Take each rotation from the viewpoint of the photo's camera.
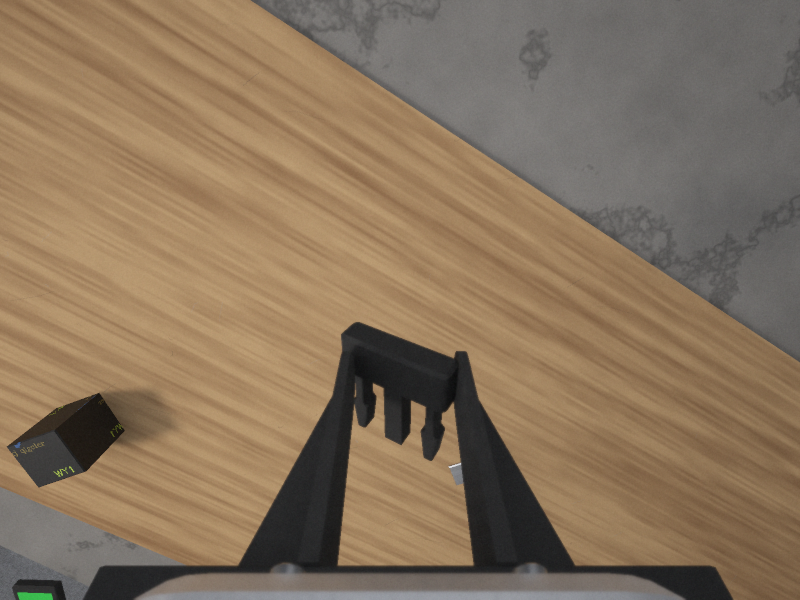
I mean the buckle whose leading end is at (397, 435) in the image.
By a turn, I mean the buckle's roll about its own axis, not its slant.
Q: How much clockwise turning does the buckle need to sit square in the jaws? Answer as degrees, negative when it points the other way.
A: -31
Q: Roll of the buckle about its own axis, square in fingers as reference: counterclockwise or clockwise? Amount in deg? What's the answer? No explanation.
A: clockwise, 31°
